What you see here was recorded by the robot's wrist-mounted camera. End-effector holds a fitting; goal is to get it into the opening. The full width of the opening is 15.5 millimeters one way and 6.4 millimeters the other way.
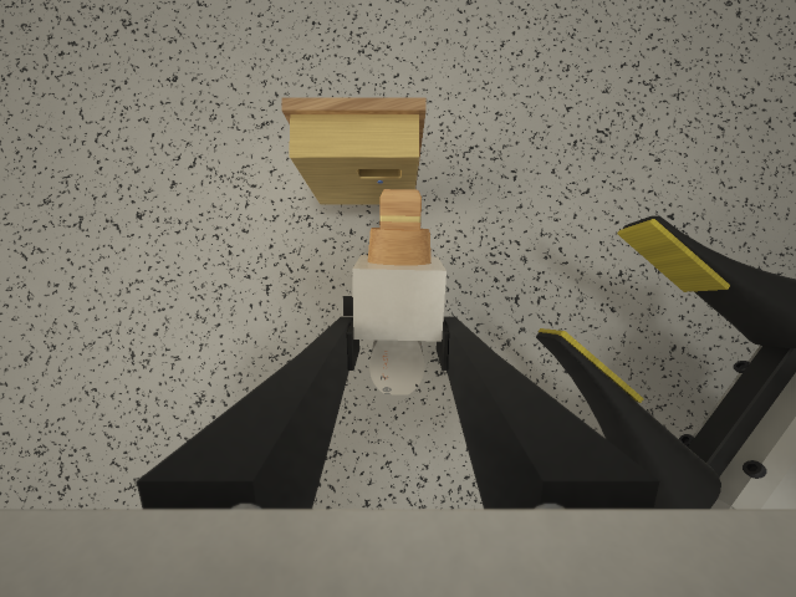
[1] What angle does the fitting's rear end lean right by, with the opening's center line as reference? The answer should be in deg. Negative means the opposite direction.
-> -1
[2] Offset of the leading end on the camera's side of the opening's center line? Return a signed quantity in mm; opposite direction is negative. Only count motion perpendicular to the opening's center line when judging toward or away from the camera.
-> +2.6
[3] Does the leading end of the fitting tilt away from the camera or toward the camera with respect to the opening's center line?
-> toward
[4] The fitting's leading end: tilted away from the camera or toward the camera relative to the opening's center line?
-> toward
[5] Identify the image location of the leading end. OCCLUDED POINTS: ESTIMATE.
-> [401, 189]
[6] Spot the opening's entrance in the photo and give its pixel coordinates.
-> [379, 173]
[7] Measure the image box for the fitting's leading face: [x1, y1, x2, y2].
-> [383, 189, 418, 190]
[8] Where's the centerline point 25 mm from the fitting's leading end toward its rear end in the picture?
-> [399, 259]
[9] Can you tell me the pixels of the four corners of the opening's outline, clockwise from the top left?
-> [357, 169], [400, 169], [400, 177], [359, 177]
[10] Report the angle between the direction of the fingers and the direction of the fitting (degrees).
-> 94
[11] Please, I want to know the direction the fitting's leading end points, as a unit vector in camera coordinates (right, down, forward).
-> [0.02, -0.95, -0.30]
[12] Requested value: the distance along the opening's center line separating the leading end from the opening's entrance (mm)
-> 6.9
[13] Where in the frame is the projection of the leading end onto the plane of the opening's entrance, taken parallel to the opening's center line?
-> [401, 170]
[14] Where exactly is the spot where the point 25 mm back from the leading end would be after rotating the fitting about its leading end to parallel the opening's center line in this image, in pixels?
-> [401, 258]
